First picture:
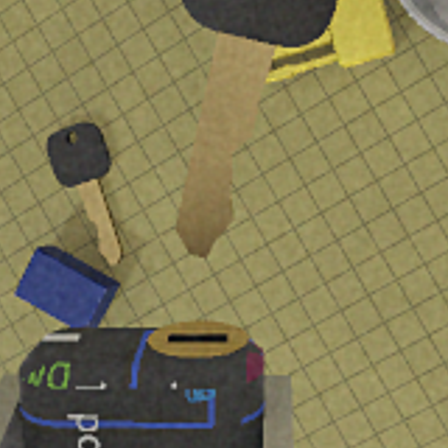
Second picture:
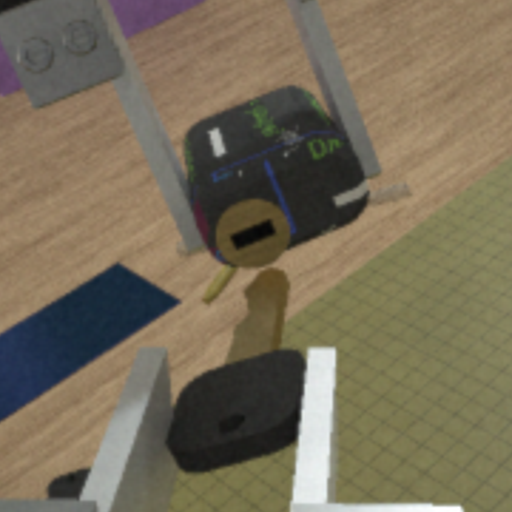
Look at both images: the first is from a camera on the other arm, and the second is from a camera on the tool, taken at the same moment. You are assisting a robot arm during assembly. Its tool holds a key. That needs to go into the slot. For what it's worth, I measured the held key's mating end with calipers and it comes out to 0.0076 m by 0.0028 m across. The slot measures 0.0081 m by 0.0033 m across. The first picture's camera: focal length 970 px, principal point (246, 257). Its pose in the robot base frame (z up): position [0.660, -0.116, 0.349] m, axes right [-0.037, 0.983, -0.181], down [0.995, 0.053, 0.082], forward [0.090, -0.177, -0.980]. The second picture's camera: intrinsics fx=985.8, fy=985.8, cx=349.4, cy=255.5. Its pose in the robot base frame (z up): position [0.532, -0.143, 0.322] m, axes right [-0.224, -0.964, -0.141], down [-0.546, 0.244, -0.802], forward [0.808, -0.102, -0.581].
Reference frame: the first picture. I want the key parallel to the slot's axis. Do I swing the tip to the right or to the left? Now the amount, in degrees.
13° right

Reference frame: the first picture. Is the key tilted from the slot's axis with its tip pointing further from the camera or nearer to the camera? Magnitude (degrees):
1° further

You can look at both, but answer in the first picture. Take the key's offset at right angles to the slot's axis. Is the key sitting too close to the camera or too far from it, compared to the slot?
Too far

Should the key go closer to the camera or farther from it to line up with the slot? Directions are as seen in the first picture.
Closer

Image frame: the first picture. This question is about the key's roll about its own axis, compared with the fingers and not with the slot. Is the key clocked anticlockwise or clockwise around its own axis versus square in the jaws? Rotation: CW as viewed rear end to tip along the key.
anticlockwise
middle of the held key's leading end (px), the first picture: (198, 253)
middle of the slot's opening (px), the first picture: (198, 338)
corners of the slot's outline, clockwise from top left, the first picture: (169, 333), (228, 334), (227, 343), (166, 342)
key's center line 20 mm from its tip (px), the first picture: (231, 109)
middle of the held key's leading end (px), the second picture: (268, 275)
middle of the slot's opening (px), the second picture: (253, 234)
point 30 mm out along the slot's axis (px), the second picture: (274, 303)
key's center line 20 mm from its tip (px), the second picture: (256, 336)
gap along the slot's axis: 10.7 mm
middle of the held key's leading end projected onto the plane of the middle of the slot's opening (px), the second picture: (261, 253)
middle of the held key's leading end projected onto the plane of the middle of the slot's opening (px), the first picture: (200, 327)

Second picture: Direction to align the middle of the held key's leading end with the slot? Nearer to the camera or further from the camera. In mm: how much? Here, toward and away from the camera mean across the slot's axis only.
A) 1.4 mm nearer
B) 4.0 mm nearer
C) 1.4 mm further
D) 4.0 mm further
B

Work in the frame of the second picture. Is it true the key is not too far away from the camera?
No
